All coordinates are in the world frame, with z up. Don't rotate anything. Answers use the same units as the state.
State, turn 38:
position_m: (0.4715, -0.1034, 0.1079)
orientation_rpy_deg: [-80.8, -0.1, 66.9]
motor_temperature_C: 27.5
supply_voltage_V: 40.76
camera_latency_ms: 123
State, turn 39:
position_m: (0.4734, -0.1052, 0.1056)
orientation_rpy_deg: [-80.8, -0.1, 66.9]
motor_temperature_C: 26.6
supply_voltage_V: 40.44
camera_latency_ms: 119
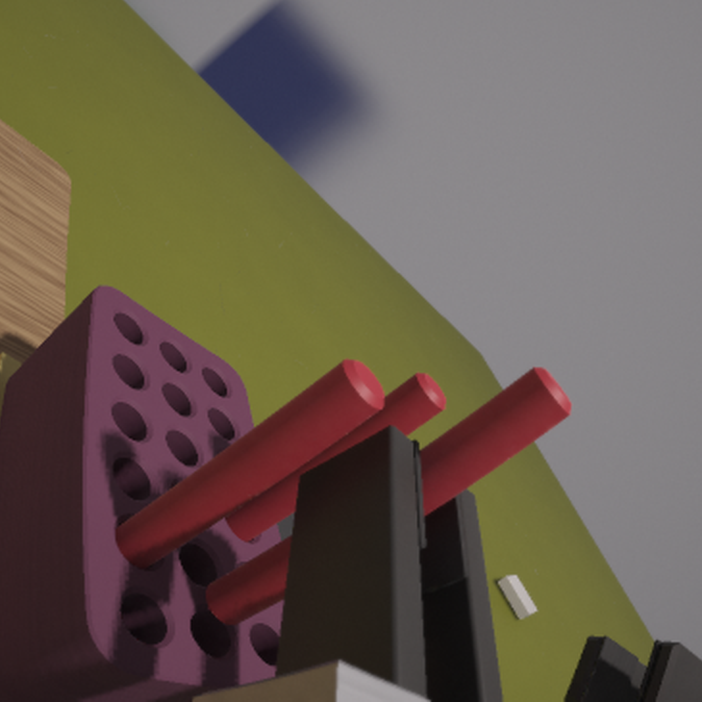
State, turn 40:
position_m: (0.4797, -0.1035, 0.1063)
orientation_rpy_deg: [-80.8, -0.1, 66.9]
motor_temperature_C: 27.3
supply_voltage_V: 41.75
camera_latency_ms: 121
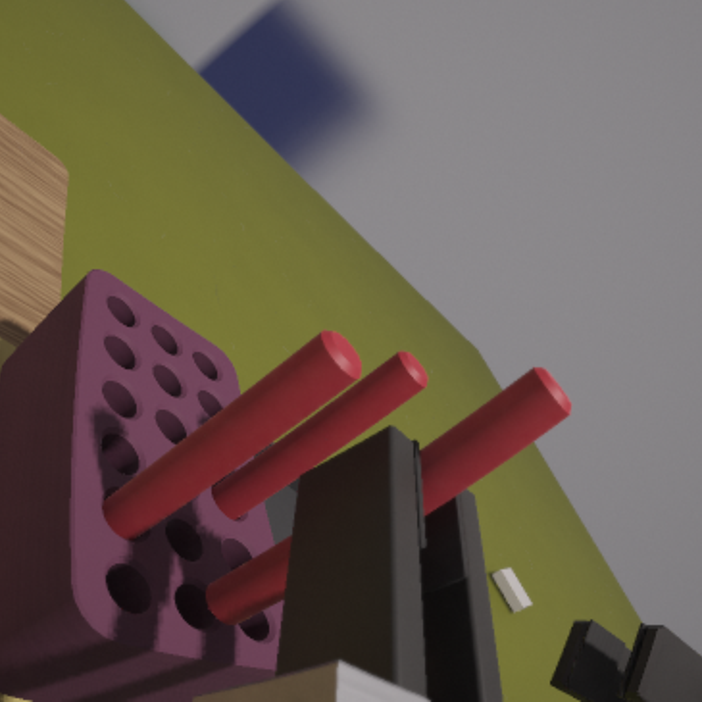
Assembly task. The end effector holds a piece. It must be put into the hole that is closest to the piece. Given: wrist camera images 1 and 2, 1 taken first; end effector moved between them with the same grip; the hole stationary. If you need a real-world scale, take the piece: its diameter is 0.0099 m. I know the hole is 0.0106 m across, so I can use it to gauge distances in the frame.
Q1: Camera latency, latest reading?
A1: 121 ms
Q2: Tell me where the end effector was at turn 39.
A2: (0.4734, -0.1052, 0.1056)
